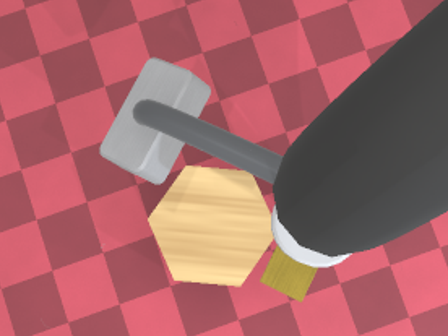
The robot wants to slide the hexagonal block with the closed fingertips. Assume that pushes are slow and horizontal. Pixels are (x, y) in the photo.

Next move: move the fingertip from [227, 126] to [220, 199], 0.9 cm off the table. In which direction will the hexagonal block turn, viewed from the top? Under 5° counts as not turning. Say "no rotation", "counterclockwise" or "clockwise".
no rotation
